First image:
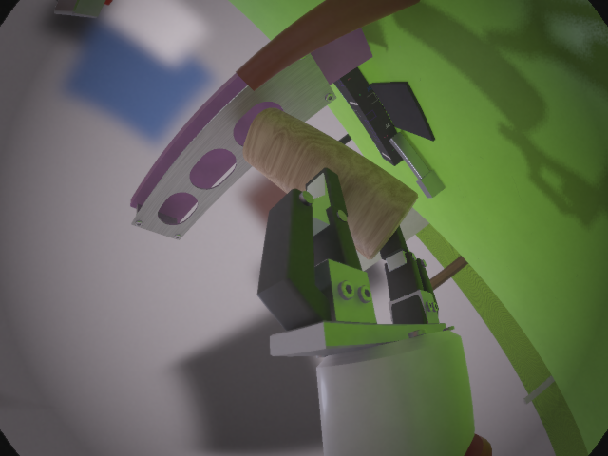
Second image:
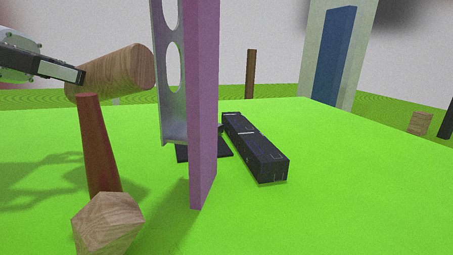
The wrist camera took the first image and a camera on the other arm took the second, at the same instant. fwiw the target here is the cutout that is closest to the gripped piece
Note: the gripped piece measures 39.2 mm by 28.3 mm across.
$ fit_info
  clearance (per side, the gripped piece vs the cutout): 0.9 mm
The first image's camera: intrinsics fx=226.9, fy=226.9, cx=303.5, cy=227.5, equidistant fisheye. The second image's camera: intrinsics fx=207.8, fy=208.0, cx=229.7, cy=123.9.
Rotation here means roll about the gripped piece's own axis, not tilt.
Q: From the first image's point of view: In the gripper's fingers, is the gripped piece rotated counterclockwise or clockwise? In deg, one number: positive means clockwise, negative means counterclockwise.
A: -16
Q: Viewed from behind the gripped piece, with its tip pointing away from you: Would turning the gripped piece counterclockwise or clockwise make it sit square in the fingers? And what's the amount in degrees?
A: clockwise, 16°
